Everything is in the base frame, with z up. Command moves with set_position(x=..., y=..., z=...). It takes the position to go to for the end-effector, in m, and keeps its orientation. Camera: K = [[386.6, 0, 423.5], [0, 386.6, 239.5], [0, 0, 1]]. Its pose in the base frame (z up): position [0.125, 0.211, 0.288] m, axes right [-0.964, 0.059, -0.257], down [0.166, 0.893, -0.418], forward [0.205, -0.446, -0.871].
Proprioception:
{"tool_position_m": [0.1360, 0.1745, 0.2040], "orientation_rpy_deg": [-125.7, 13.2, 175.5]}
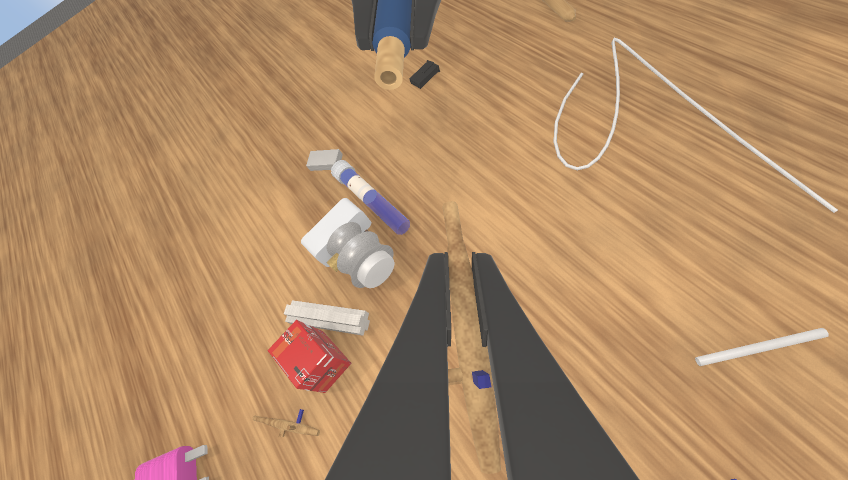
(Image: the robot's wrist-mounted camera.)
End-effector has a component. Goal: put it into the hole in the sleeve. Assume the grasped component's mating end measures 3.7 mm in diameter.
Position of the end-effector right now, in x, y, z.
[0.1360, 0.1745, 0.2040]
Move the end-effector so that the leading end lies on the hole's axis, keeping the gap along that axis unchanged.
set_position(x=0.1480, y=0.1729, z=0.2195)
